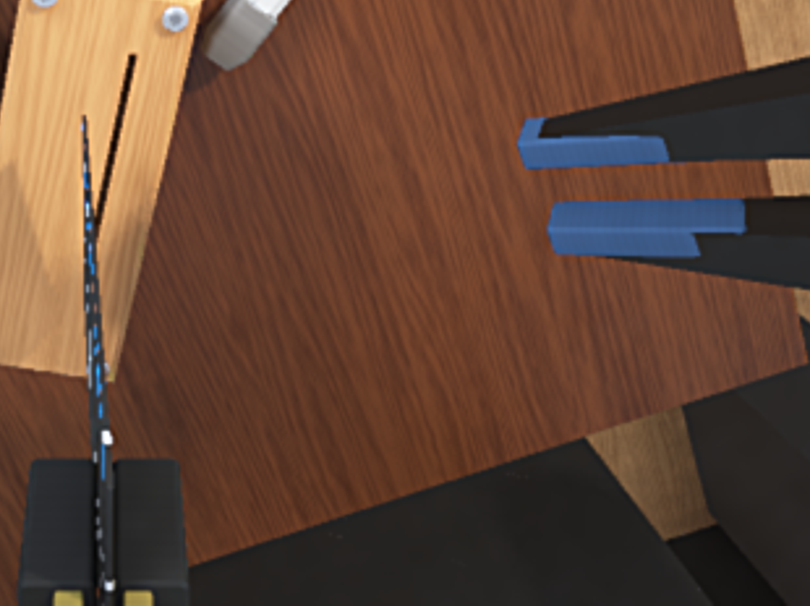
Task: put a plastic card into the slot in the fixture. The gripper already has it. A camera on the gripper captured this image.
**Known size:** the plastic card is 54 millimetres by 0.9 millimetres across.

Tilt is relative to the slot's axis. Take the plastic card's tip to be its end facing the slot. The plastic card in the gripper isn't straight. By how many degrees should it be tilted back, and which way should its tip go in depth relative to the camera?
8°, tip away from the camera
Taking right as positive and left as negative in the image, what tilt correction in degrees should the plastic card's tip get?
3°
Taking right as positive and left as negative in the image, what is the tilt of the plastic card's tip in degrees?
-3°
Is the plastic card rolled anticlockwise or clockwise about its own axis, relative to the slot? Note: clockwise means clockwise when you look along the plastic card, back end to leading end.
Anticlockwise
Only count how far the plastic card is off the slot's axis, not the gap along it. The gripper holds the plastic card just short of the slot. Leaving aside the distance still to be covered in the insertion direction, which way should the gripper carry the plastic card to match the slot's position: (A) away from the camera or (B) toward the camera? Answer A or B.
B
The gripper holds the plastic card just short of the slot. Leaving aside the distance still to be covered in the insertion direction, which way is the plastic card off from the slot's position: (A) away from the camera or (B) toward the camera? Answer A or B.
A
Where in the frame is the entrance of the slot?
(110, 160)
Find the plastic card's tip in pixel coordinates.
(85, 215)
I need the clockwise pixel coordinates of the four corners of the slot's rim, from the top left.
(128, 53), (137, 55), (93, 260), (85, 258)
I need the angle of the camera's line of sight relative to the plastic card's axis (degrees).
38°
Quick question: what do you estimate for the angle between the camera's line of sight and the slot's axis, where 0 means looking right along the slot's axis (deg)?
26°
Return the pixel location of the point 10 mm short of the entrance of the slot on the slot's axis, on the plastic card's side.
(111, 180)
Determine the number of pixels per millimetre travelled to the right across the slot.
4.1
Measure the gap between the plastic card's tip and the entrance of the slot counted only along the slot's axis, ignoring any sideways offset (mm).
8.4 mm
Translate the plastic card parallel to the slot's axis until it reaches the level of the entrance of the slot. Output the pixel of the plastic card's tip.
(85, 197)
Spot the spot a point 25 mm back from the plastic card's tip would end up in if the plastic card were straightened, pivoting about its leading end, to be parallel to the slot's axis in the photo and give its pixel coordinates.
(83, 279)
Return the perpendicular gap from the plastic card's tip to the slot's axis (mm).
11.5 mm
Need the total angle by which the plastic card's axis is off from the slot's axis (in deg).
8°
